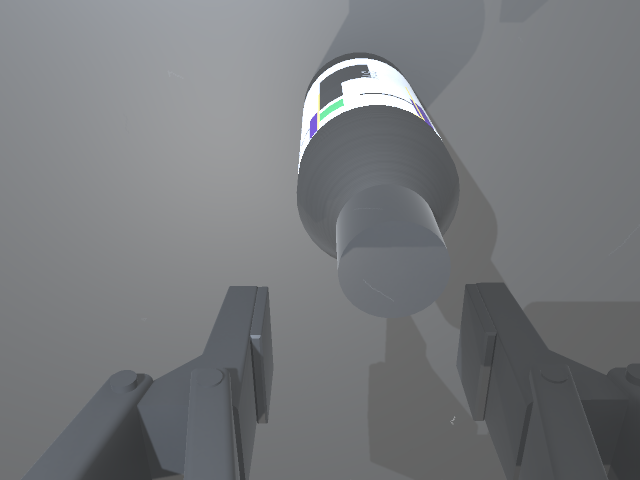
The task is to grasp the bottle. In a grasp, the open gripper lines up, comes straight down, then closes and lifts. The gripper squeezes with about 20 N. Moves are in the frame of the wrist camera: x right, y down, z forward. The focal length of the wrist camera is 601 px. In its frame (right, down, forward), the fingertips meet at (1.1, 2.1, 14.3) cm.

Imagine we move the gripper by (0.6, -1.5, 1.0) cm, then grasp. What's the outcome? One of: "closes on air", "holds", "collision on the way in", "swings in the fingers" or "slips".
holds

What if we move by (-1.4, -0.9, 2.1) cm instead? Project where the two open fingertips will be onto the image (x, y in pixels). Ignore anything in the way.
(227, 282) and (392, 280)

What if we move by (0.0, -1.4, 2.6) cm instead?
(278, 263) and (438, 261)
